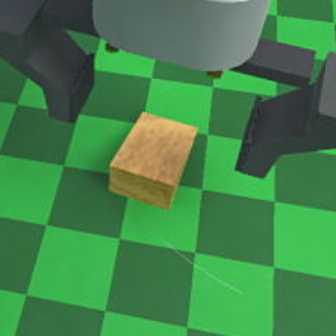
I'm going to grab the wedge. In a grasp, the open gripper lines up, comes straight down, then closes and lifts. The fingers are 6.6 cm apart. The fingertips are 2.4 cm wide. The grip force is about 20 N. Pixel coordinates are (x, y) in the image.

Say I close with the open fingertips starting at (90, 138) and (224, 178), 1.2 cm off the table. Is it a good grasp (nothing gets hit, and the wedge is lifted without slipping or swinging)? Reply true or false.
true
